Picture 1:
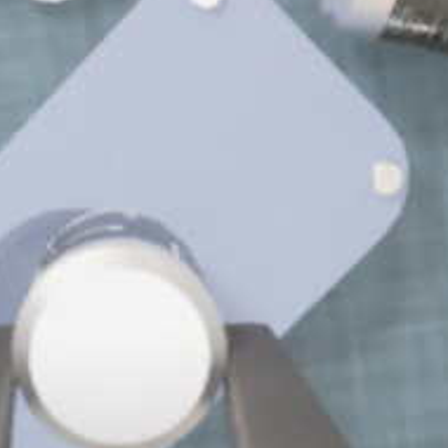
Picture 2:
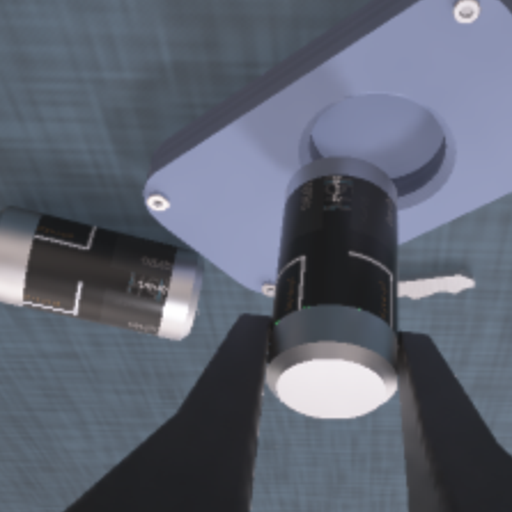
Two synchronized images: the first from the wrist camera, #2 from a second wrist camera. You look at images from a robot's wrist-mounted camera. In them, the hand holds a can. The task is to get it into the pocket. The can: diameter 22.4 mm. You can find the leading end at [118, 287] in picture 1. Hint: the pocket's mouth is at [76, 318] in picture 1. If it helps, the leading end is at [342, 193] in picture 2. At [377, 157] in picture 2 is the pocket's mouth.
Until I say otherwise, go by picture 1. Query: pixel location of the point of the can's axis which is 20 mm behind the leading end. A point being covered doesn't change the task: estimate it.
[118, 312]
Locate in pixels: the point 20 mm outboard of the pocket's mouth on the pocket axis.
[71, 342]
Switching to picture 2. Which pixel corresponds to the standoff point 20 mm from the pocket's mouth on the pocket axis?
[375, 231]
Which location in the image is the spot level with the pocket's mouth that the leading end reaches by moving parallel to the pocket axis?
[343, 172]
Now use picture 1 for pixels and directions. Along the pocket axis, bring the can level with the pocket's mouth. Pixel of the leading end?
[118, 282]
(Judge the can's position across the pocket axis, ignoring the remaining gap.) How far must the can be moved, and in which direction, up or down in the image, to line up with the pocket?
5 mm down
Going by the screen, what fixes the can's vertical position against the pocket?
Bring it lower
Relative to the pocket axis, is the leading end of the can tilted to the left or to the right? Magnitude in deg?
0 degrees
